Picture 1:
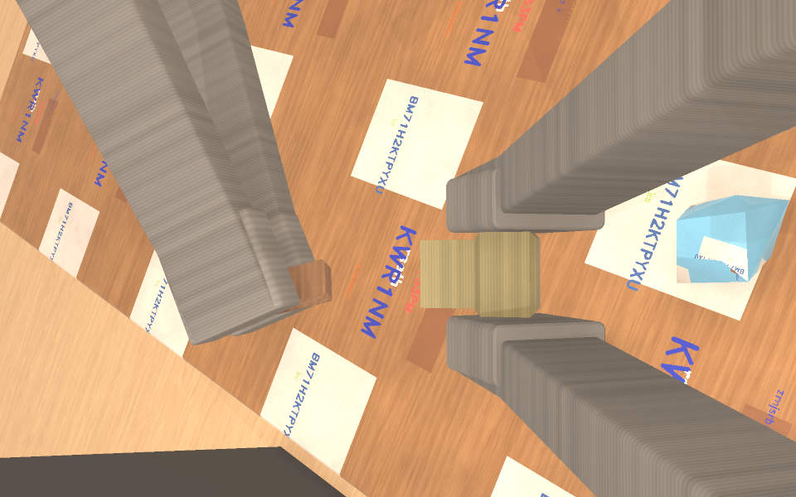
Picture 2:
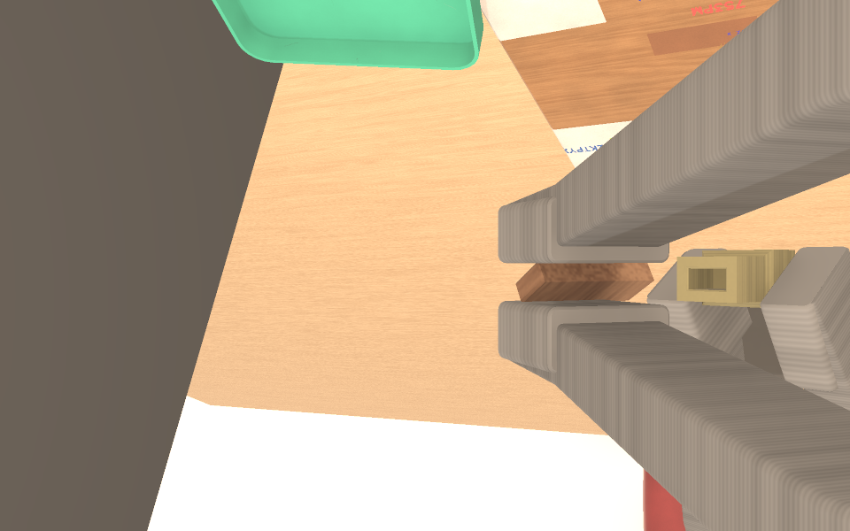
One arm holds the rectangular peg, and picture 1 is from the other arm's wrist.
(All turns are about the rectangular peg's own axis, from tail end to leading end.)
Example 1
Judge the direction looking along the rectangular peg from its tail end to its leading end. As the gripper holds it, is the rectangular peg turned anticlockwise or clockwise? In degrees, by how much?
anticlockwise, 29 degrees
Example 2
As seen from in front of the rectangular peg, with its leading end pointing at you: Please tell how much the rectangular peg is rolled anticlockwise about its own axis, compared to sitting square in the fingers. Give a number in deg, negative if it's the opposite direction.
-29
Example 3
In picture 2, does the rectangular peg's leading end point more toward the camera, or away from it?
away
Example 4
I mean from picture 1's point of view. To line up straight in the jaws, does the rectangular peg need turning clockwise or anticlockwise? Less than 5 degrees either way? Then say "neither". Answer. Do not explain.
anticlockwise
